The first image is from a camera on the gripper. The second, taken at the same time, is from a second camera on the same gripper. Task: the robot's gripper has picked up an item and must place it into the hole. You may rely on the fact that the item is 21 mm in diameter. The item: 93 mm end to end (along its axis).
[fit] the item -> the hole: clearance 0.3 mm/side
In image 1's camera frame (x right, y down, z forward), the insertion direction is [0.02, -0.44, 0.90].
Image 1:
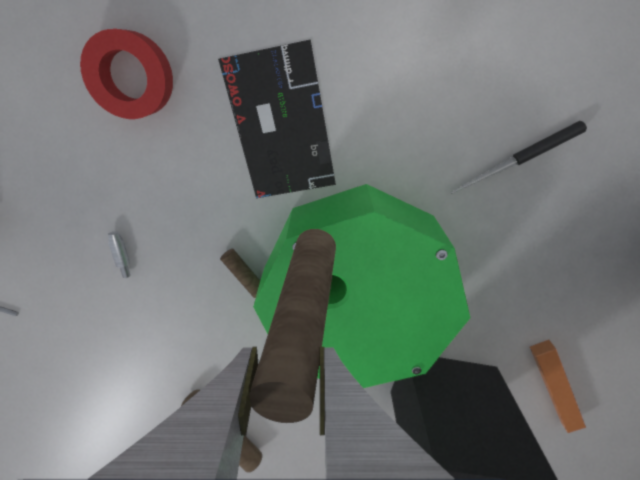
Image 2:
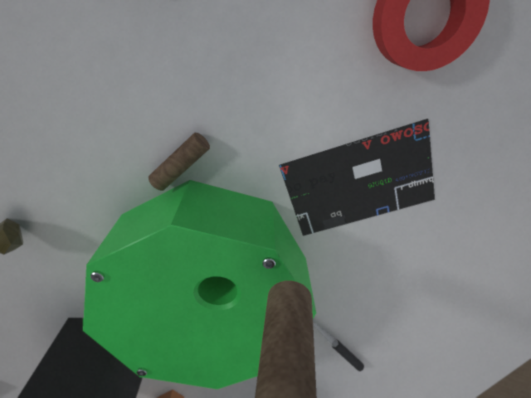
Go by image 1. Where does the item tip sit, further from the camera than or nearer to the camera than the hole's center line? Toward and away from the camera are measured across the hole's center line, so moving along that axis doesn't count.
Nearer
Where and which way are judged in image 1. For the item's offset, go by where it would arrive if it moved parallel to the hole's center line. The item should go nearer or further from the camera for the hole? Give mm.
Further, 38.6 mm.
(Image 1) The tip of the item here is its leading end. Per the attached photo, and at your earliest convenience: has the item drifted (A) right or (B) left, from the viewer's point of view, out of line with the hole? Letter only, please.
B
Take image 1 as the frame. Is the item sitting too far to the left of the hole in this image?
Yes
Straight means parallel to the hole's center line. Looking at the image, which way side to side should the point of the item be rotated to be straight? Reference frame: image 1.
Left
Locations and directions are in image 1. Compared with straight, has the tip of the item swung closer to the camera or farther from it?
closer
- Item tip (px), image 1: (316, 246)
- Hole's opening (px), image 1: (329, 291)
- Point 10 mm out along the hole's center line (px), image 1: (329, 301)
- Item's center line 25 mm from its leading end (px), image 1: (309, 275)
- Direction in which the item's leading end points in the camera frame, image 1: [0.11, -0.53, 0.84]
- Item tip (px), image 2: (289, 298)
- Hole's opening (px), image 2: (217, 293)
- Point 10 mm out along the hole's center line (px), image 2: (215, 308)
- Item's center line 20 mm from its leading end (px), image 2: (288, 331)
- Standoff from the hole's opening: 15.5 mm
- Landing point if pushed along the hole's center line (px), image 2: (287, 275)
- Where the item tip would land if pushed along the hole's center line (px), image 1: (316, 233)
